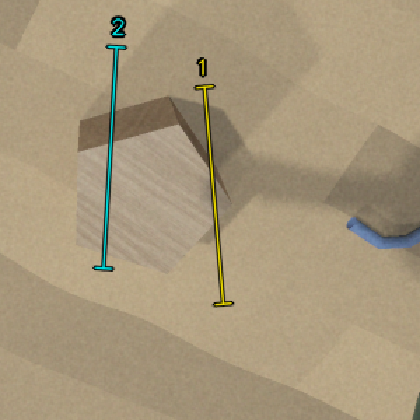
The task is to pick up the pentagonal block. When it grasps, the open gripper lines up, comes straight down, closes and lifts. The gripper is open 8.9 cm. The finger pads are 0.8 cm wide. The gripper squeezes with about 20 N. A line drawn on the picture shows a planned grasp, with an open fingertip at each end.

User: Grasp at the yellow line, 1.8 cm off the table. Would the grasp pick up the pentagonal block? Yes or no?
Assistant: No
